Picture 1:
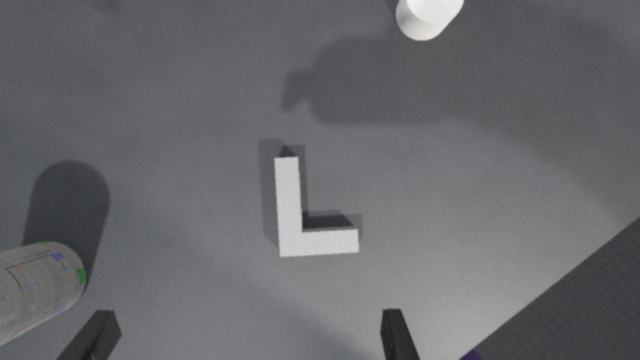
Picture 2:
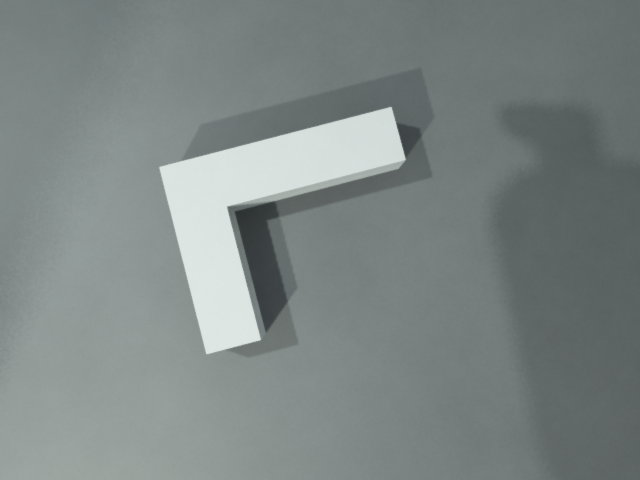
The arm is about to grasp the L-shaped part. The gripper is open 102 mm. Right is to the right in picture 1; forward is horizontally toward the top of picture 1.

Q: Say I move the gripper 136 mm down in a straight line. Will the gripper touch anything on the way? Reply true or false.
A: false
